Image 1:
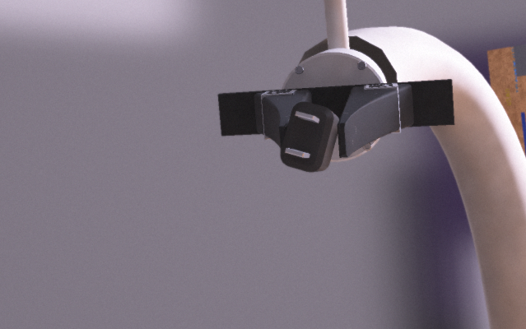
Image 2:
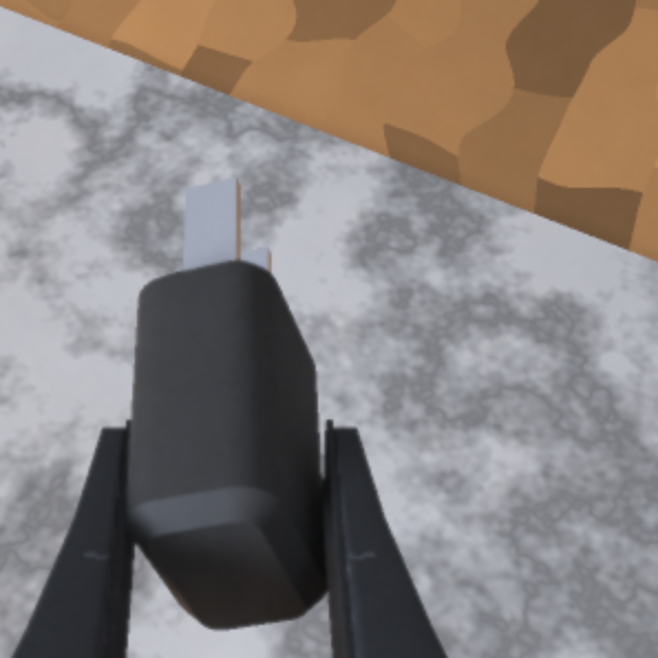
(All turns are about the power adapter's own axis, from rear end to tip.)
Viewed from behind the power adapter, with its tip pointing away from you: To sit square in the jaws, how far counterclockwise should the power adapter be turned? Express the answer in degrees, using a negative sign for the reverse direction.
-18

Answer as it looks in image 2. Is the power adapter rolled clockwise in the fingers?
No
